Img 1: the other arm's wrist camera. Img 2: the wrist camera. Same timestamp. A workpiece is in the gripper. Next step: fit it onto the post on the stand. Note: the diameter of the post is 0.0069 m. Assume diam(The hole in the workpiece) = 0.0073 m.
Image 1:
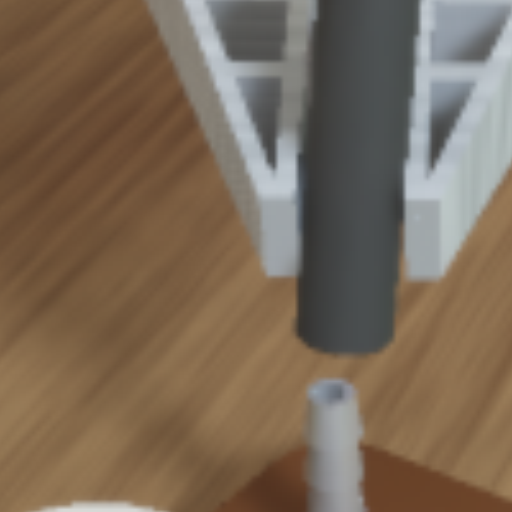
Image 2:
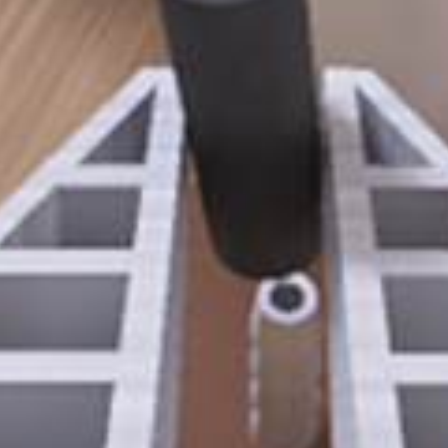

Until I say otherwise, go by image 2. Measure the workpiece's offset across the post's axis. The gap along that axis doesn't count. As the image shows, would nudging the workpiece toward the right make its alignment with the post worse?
No
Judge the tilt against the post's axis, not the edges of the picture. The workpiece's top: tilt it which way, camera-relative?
Away from the camera.
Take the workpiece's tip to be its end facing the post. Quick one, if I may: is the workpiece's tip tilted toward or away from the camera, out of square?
Away
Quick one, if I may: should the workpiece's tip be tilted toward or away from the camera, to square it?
Toward
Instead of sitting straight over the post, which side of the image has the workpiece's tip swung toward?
Right
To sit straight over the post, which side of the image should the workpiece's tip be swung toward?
Left
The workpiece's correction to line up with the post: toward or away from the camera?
Toward
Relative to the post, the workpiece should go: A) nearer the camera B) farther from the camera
A
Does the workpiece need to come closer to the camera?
Yes.
